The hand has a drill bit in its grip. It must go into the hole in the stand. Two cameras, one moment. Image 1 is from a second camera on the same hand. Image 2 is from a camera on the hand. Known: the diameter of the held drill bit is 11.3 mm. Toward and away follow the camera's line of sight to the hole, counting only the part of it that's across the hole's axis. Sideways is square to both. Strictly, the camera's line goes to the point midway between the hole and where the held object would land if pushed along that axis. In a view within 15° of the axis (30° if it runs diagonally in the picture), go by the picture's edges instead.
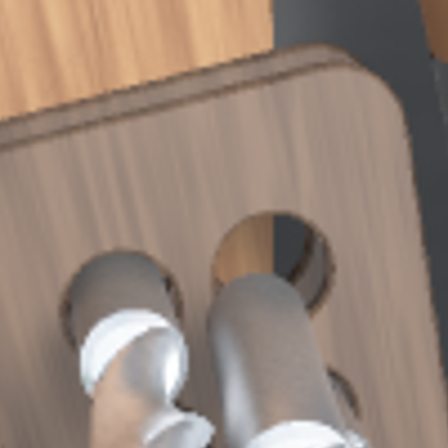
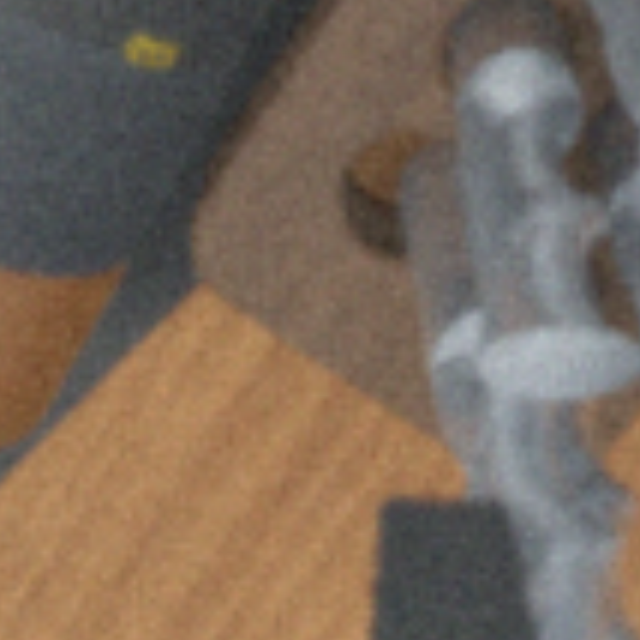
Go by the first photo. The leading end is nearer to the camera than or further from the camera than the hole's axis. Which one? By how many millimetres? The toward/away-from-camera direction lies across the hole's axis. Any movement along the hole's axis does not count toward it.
further, 3.0 mm

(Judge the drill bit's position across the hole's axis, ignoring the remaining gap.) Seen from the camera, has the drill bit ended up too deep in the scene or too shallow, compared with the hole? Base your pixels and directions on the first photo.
Too deep

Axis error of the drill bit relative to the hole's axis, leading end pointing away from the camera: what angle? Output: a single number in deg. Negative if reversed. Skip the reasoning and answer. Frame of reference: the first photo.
-1

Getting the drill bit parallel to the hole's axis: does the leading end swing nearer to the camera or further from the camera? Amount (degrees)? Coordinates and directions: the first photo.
further, 1°

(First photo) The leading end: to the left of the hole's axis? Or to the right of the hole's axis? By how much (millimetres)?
left, 4.0 mm

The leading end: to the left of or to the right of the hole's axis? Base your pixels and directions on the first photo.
left

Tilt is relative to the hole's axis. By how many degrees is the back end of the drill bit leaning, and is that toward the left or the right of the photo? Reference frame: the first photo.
3°, toward the left.

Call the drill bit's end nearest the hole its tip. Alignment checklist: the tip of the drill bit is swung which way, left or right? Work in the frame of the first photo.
right
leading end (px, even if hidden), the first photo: (255, 319)
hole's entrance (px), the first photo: (272, 273)
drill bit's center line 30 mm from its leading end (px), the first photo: (280, 415)
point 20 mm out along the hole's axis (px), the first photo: (299, 323)
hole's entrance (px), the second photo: (406, 198)
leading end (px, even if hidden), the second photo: (452, 191)
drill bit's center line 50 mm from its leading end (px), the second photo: (503, 389)
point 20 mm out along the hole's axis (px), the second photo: (406, 265)
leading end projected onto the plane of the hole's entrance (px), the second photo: (452, 184)
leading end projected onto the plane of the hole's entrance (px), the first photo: (253, 313)

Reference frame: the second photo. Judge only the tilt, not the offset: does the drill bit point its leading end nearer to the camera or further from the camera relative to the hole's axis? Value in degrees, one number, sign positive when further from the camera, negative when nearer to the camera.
-1

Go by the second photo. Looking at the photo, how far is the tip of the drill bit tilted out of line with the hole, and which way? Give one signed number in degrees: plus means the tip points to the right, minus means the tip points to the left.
-4°
